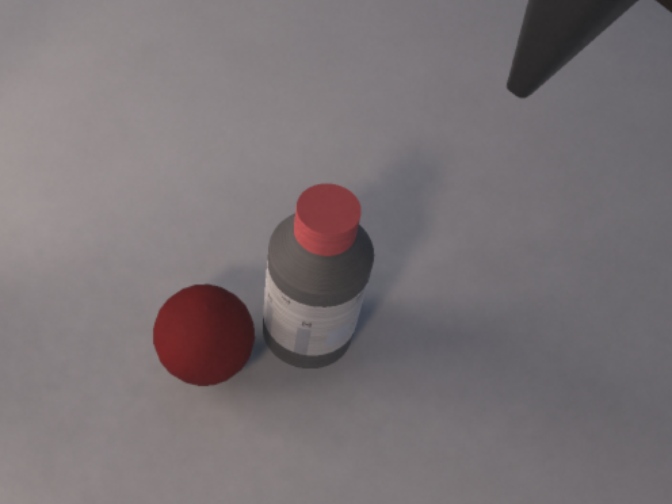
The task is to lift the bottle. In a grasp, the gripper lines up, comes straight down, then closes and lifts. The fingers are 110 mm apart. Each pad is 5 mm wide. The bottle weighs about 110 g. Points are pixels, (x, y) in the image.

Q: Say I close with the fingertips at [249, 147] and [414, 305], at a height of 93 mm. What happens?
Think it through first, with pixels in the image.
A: Way in: clear.
The fingers overlap it by 10 mm from their tips.
Width at the pads: 27 mm
Once gripped, the pads press on it head-on.
Weight: about 110 g
Center of mass: [315, 283], 1 mm horizontally from the middle of where it's gripped
The pads can hold that.
Answer: It's held firmly, and lifts cleanly.
